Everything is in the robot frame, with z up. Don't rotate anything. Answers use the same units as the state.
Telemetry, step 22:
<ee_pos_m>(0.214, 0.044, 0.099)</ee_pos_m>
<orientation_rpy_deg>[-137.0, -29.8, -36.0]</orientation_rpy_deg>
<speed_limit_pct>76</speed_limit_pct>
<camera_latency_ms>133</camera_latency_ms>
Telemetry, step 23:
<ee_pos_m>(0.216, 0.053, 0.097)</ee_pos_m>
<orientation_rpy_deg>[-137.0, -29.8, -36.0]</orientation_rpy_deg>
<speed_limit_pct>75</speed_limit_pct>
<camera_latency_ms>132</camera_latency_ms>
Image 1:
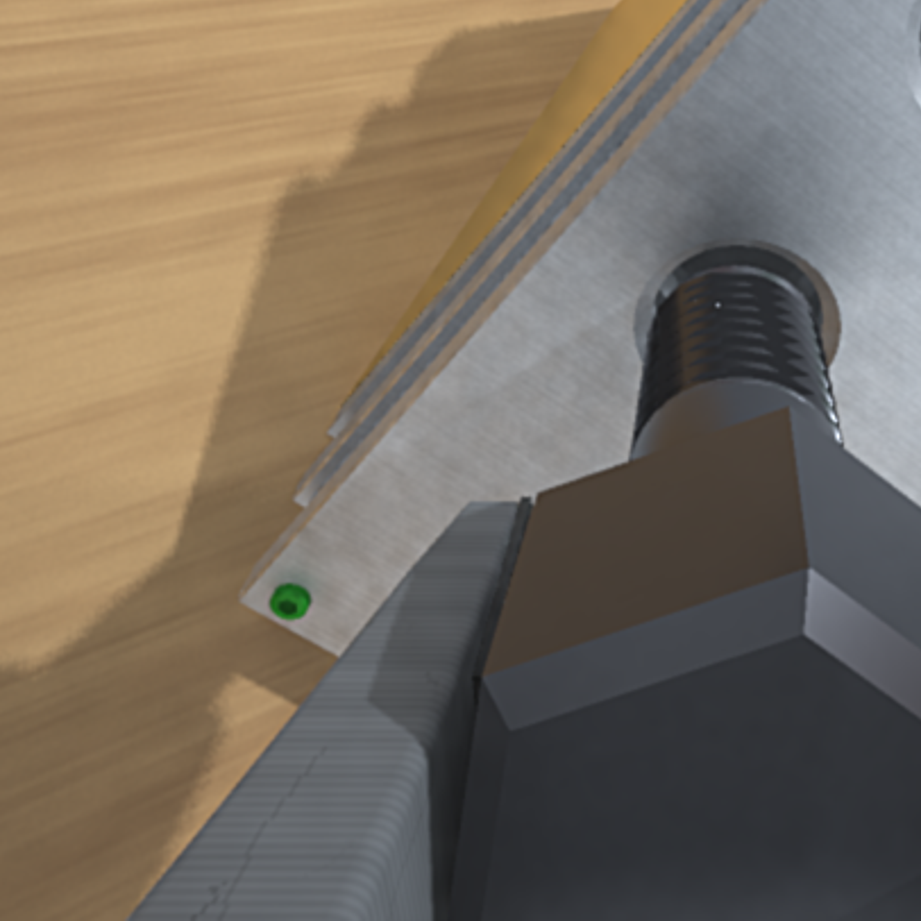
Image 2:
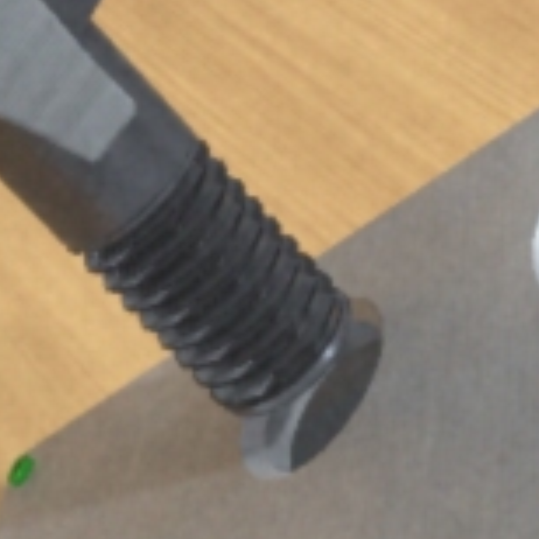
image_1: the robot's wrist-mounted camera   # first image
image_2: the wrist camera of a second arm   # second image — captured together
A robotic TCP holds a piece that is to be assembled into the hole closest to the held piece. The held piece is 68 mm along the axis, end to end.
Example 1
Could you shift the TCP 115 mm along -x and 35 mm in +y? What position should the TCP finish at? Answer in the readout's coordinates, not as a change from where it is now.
(0.101, 0.088, 0.097)
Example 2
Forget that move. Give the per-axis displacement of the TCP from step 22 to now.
(0.002, 0.009, -0.002)
